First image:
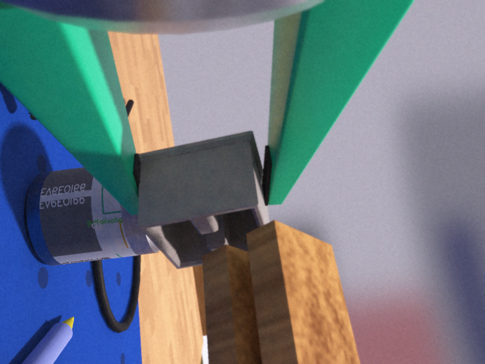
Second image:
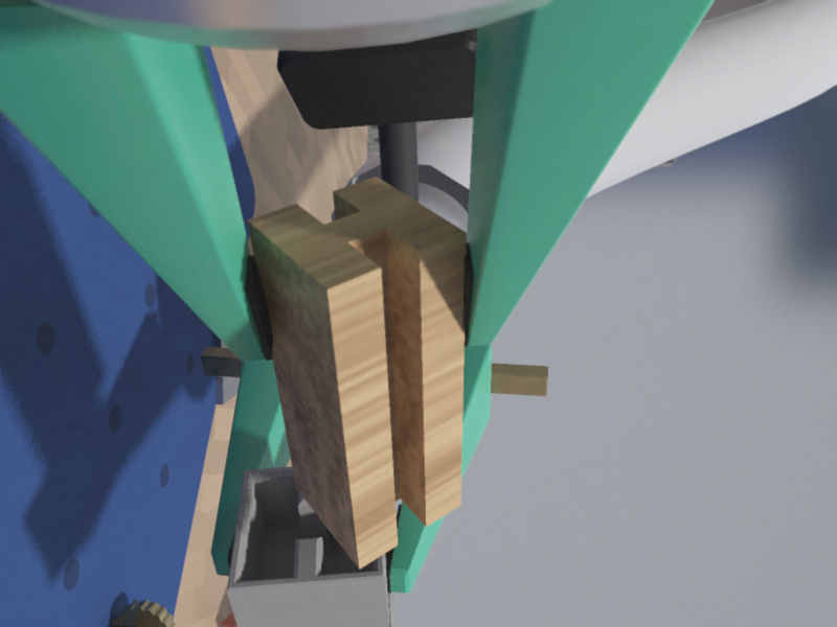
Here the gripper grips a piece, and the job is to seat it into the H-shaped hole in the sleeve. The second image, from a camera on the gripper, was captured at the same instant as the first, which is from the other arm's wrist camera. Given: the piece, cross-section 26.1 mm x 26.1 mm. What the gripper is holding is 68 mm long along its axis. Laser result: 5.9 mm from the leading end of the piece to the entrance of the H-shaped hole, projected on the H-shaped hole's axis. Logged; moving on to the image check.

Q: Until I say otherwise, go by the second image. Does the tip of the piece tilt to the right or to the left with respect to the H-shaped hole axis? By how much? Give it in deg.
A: 0°
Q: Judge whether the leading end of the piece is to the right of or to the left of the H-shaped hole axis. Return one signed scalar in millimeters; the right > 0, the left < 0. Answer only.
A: 15.4
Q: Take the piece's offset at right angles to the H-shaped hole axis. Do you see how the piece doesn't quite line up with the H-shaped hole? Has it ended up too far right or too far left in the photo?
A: It's ended up too far right.
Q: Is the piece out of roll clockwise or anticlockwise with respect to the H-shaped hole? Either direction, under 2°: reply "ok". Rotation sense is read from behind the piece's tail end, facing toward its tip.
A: anticlockwise
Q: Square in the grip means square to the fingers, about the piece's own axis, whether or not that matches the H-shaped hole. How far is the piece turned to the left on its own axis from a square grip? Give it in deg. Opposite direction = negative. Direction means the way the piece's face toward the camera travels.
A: -32
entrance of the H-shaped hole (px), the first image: (212, 241)
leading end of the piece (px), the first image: (267, 250)
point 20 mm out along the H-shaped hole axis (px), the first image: (217, 309)
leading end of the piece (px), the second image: (377, 496)
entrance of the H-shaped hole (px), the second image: (309, 518)
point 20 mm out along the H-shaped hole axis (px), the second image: (298, 457)
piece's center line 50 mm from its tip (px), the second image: (362, 314)
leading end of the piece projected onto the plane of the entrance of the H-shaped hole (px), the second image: (378, 513)
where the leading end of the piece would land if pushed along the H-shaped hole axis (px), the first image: (264, 231)
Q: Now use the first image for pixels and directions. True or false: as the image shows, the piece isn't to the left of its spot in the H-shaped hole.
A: True
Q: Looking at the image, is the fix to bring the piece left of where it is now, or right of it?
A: The fix is to bring it left.
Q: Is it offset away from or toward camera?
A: Toward
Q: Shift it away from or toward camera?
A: Away
